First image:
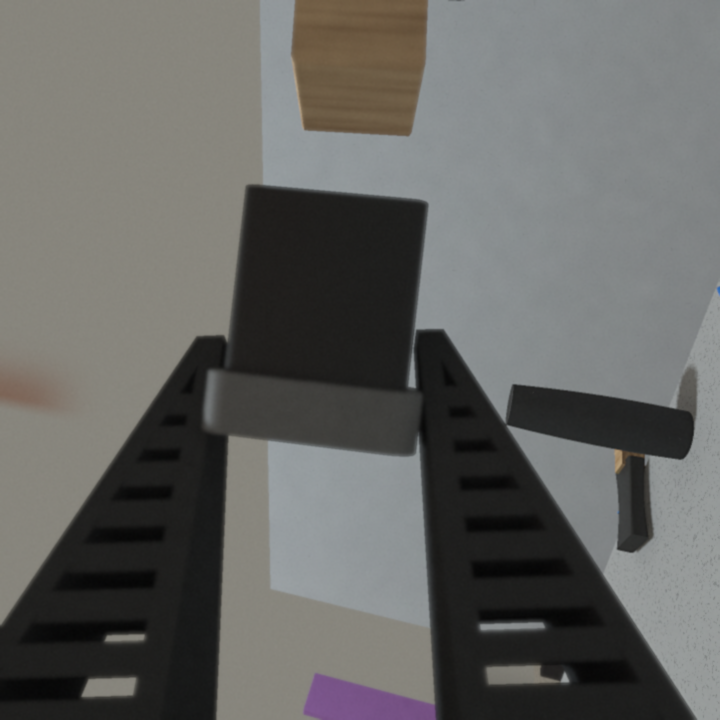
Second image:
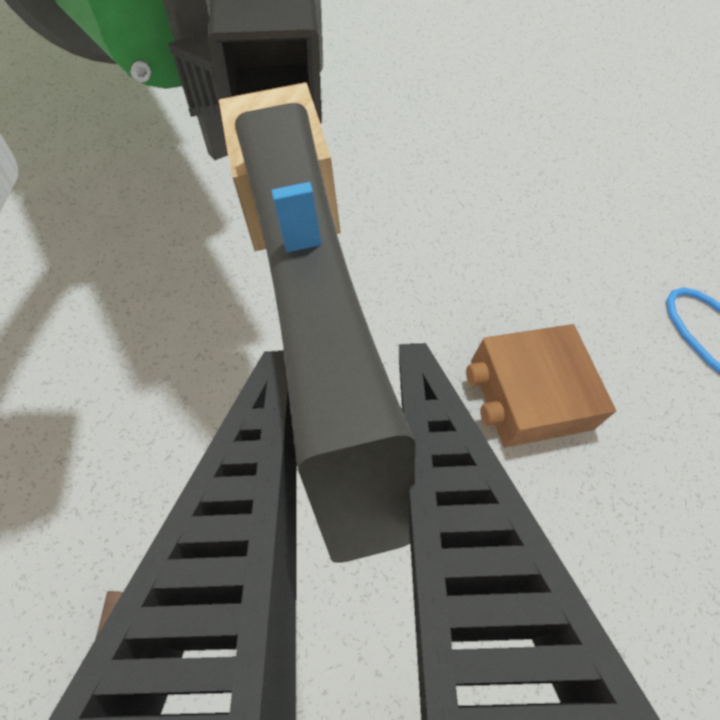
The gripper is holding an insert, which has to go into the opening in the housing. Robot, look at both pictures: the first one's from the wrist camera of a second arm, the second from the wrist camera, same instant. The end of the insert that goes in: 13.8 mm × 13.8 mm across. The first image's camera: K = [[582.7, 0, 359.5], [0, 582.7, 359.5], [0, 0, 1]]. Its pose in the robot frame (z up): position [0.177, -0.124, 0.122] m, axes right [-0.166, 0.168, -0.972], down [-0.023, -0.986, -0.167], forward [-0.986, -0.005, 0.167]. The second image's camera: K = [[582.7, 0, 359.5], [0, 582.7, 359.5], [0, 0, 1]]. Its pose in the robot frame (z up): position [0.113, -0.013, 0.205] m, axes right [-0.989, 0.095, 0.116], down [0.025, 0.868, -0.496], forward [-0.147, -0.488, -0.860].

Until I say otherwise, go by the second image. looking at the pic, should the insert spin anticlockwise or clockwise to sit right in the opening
clockwise
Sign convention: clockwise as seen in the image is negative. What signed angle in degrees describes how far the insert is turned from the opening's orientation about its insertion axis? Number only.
4.6
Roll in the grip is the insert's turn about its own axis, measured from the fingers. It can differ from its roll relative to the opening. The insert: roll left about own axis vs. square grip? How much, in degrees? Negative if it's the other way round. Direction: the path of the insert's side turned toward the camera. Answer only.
0.6
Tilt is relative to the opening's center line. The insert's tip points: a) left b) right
a
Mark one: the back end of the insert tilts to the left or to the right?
right
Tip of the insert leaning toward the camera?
No
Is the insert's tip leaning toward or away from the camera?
It's leaning away from the camera.
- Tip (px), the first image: (357, 103)
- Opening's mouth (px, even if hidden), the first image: (344, 216)
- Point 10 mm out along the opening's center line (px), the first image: (354, 128)
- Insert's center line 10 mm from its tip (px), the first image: (361, 23)
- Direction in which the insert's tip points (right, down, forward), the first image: [-0.05, 0.99, -0.14]
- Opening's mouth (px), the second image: (269, 83)
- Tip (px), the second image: (271, 129)
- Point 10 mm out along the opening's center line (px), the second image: (270, 118)
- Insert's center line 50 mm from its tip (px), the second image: (329, 365)
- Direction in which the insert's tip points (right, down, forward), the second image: [-0.23, -0.78, 0.58]
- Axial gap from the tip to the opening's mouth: 12.9 mm
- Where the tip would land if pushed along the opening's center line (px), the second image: (269, 83)
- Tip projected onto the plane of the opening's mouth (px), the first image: (344, 216)
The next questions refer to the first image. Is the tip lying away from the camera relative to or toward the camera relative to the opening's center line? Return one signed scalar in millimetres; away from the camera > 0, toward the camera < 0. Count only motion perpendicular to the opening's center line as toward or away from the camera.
0.1
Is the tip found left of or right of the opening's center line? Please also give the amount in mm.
0.0 mm
